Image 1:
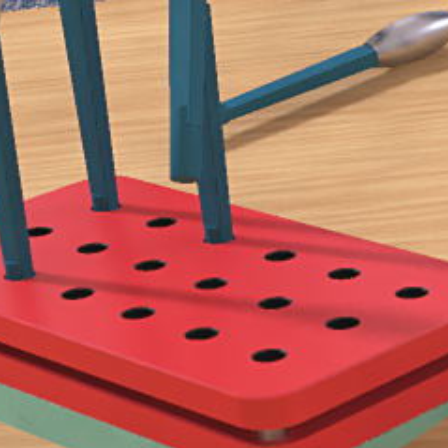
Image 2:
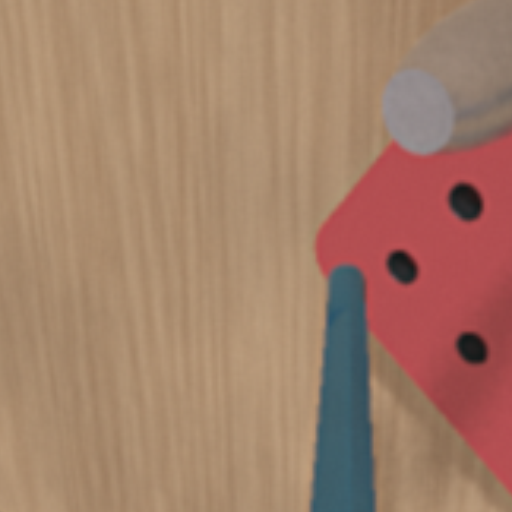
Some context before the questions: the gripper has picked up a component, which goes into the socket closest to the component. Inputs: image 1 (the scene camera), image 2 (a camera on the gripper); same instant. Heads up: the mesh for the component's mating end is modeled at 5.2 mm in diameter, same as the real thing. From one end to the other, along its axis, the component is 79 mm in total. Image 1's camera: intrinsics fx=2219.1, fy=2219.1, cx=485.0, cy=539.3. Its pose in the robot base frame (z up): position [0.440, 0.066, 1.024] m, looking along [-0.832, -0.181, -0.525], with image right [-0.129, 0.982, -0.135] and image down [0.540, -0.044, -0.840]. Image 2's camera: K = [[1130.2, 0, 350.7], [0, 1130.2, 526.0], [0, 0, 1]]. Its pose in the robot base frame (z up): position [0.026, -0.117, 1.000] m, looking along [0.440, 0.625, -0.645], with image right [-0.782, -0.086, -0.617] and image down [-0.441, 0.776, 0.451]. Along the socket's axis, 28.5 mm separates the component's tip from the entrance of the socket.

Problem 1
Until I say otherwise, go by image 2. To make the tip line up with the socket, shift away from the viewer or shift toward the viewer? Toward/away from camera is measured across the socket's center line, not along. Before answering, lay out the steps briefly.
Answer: Image 2: tip at (346, 280), socket at (465, 202)
Image 1: tip at (185, 179), socket at (201, 333)
Let g be the gap along the axis, d the offset away from image 2's camera, and s the offset downward in image 2
s ≈ -0.9 mm
In image 2 it looks 18.7 mm out along the axis: 0.58 g + 0.81 d = 18.7
In image 1 it looks 25.5 mm out along the axis: 0.93 g - 0.32 d + 0.18 s = 25.5
Solving: g = 28.5 mm, d = 2.7 mm
Answer: toward
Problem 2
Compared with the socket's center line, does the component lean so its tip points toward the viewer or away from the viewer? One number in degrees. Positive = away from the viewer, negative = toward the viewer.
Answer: 25
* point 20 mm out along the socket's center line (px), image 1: (187, 223)
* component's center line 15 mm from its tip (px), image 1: (186, 91)
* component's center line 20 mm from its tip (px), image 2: (344, 359)
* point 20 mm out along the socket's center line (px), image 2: (395, 253)
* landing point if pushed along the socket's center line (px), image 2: (450, 205)
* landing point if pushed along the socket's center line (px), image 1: (205, 339)
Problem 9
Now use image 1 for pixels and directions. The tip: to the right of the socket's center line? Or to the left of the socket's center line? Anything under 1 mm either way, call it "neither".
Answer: neither
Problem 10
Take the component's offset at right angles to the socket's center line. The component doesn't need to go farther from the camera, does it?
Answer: Yes, it does.
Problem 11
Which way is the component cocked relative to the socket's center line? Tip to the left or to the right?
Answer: left
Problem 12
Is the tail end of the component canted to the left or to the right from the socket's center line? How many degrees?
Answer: 8° right
